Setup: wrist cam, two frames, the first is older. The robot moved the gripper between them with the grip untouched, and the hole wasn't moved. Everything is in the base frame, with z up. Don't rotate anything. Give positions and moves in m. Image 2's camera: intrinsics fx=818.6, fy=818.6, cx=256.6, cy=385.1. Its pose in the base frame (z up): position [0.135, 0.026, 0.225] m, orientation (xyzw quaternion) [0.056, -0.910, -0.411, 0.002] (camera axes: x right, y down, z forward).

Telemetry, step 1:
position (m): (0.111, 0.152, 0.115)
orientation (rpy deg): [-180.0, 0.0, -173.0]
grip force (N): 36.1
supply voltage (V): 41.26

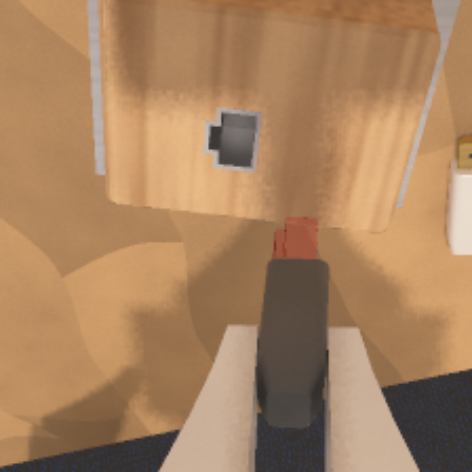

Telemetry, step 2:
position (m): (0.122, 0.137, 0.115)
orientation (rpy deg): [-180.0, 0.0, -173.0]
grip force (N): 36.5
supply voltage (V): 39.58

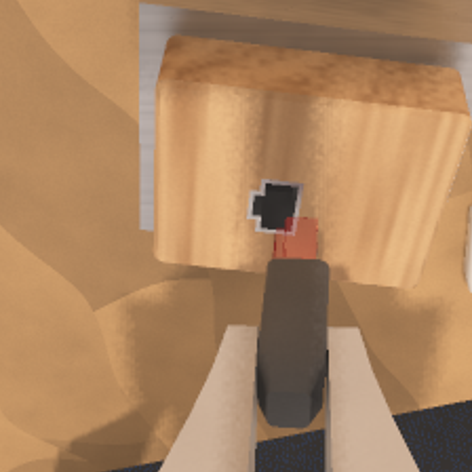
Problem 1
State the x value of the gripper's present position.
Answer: 0.122 m
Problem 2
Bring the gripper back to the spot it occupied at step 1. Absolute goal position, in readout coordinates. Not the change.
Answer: (0.111, 0.152, 0.115)
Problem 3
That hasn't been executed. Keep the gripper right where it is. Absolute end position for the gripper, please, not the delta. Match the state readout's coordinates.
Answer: (0.122, 0.137, 0.115)
